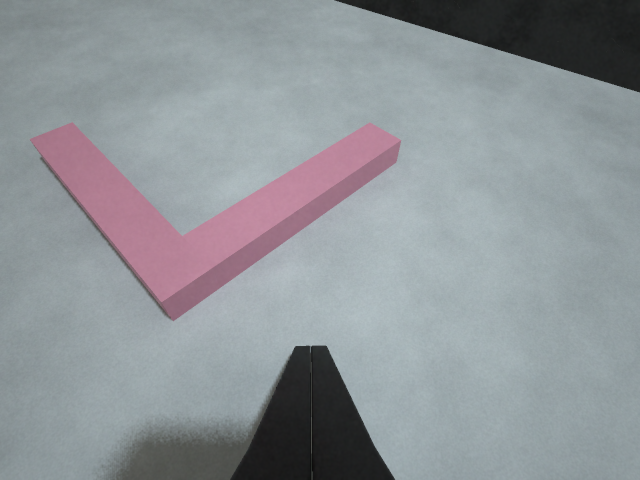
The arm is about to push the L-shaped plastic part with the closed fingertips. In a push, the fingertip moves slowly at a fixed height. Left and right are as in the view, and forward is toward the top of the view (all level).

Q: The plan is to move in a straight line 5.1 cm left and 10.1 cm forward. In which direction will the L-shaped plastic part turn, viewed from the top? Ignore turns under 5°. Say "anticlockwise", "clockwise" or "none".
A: anticlockwise

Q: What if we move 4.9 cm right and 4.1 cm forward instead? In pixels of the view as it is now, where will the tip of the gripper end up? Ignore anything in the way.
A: (427, 260)

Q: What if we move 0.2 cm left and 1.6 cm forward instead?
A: (307, 312)
